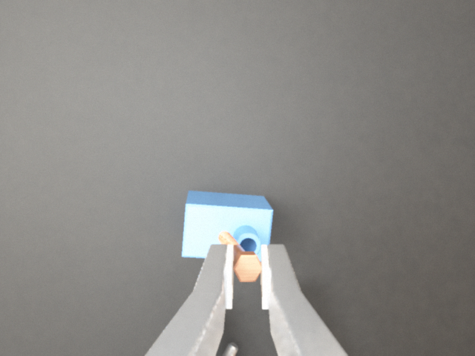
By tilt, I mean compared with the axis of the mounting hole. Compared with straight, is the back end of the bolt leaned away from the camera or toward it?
Toward the camera
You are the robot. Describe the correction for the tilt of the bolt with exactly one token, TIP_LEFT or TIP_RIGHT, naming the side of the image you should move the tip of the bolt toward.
TIP_RIGHT
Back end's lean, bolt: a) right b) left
a
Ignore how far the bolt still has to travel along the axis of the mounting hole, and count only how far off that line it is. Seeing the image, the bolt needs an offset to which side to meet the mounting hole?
The right
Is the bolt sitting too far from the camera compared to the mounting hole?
No
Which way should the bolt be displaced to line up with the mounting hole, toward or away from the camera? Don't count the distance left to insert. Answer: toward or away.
away
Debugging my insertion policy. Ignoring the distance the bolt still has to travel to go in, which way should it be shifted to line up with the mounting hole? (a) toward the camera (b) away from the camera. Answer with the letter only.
b
